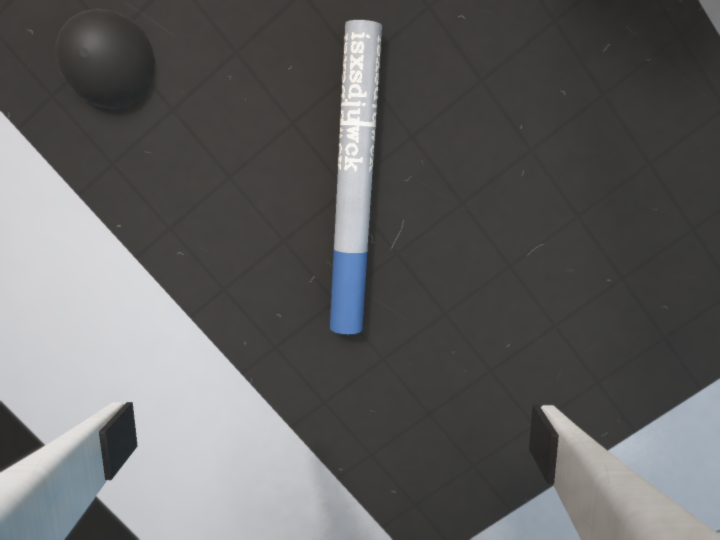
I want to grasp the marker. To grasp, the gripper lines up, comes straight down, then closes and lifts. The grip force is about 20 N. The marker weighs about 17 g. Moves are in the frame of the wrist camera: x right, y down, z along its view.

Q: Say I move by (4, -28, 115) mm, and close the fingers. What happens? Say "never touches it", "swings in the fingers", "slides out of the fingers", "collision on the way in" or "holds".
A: holds

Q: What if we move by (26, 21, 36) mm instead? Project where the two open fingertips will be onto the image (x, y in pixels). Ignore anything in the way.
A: (256, 454) and (571, 457)

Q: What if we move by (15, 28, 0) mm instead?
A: (191, 524) and (586, 528)
